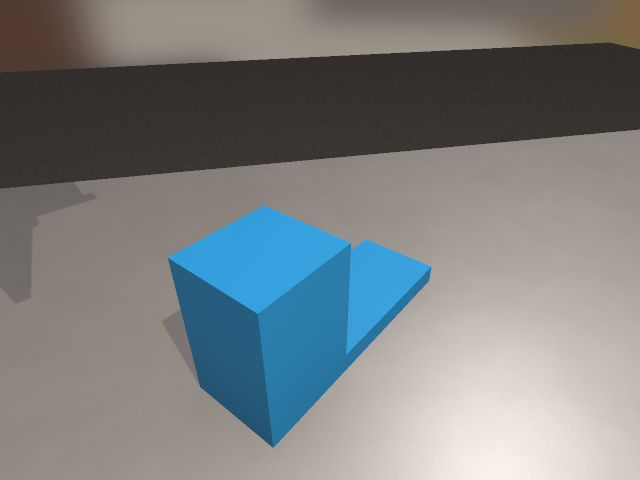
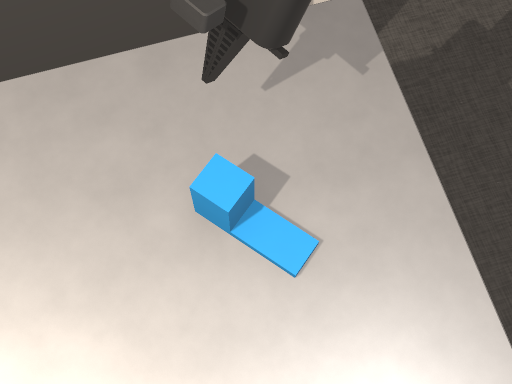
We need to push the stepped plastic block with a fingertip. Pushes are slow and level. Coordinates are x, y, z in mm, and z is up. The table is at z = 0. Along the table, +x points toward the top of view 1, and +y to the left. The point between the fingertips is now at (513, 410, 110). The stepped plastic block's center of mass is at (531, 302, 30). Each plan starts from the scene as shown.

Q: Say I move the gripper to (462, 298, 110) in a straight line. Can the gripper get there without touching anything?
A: Yes.

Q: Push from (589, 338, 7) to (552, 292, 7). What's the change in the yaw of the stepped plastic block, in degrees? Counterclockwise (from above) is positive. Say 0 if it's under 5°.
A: -22

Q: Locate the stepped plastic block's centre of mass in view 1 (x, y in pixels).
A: (291, 314)

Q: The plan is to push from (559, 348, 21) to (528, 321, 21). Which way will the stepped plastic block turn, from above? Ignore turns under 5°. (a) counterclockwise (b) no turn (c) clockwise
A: a

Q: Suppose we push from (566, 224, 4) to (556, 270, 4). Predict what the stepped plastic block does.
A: It slides, and turns counterclockwise by about 25° (seen from above).

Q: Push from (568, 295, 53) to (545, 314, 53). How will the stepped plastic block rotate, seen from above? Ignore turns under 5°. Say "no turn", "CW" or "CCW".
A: CCW
